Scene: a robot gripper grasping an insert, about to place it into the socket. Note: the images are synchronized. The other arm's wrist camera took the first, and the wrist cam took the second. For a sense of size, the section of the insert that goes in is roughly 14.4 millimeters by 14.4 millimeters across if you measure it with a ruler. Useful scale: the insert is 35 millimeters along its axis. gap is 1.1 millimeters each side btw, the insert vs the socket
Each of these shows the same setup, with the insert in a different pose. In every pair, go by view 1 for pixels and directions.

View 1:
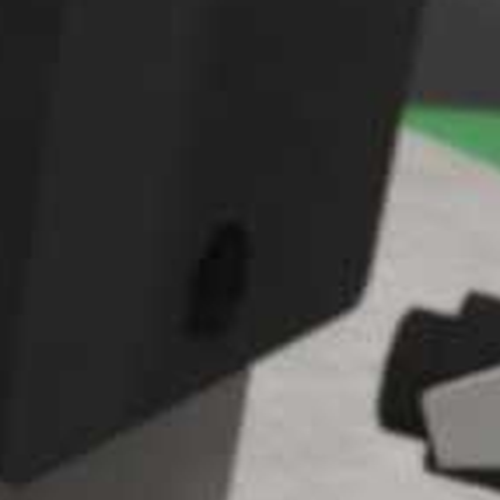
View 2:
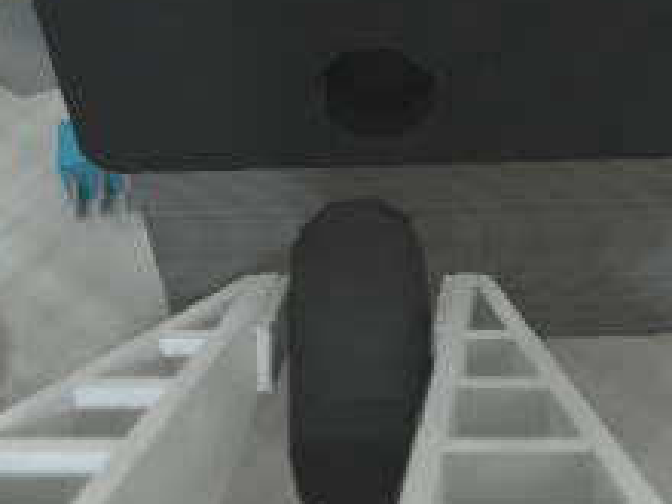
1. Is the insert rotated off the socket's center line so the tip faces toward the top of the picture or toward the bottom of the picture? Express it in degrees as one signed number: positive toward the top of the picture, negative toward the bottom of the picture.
-3
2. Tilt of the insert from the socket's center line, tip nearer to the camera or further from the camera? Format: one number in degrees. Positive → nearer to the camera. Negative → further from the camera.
7
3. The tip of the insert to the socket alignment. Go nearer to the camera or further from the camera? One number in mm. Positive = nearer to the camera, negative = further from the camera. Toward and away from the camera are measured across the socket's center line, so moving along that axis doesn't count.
0

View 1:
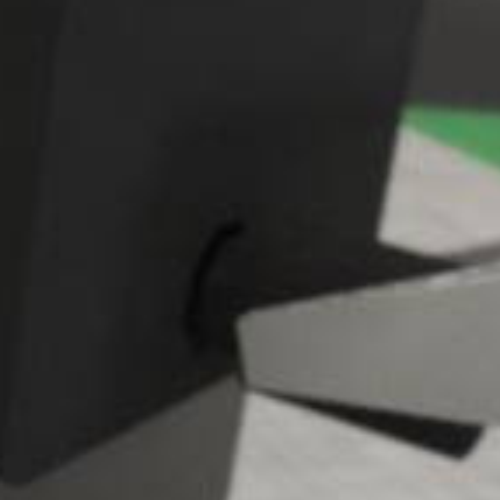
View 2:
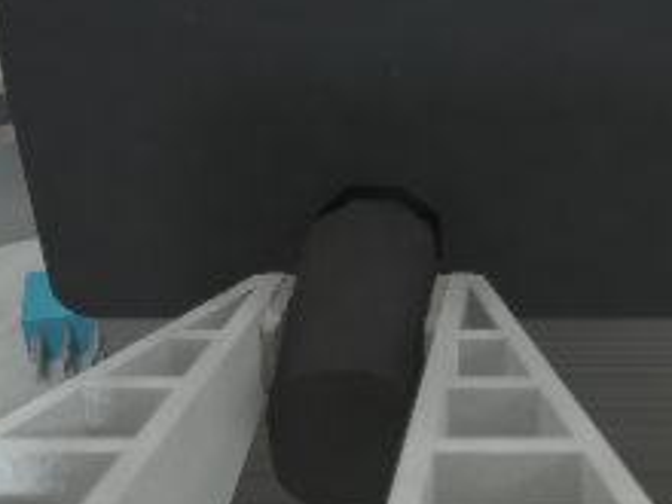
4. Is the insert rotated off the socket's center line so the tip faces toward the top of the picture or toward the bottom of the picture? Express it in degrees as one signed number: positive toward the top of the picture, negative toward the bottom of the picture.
0
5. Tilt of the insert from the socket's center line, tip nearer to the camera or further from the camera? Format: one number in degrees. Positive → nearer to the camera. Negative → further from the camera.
0
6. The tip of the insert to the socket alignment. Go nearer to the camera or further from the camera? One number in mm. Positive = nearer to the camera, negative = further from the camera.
0

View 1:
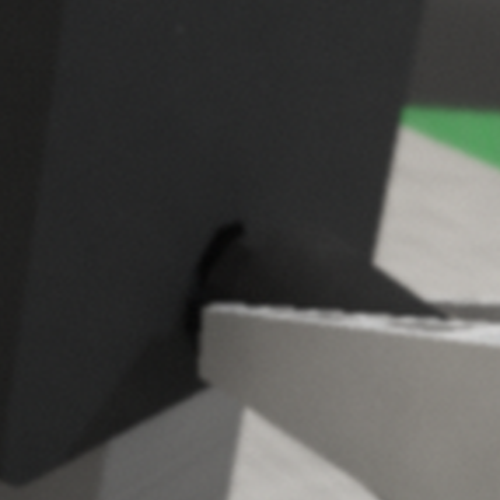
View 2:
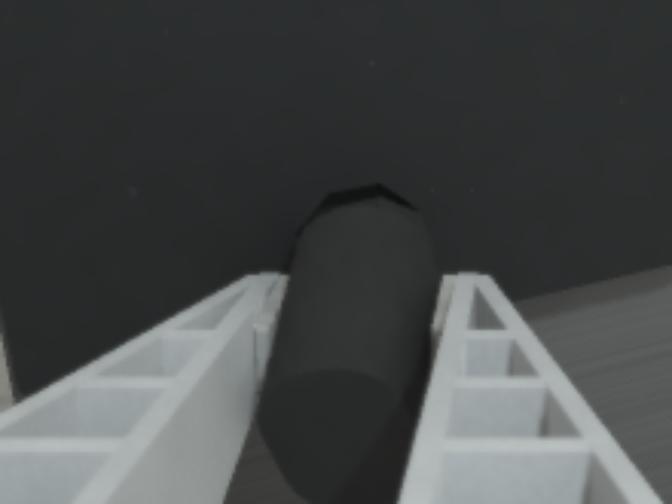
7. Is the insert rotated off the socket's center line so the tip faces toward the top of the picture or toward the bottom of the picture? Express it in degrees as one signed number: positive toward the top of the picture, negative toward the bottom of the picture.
16
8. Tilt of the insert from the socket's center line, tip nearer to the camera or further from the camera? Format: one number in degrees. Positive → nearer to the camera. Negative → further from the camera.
-18
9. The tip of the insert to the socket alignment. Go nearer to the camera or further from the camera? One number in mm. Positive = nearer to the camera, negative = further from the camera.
1

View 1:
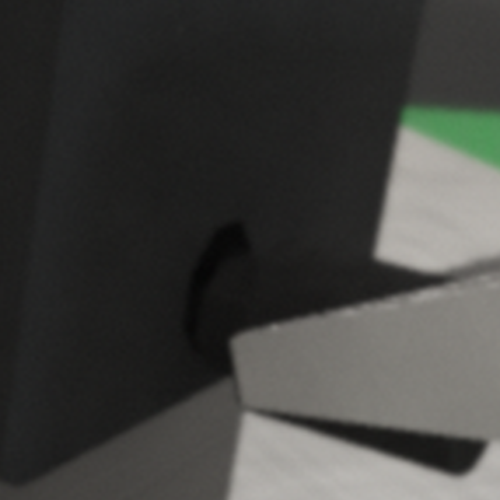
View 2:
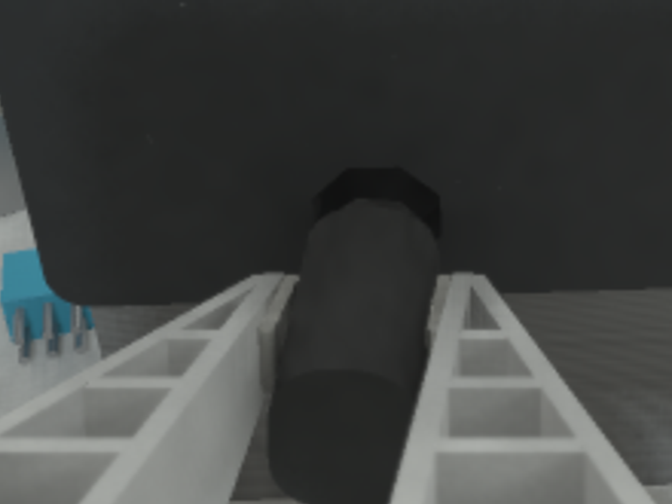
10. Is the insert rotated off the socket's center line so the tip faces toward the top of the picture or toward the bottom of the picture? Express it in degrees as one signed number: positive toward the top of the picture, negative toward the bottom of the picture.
-1
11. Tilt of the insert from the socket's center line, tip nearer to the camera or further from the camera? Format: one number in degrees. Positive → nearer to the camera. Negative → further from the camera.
-3
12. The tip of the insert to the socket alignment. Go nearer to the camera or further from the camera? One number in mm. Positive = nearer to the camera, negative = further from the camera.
1
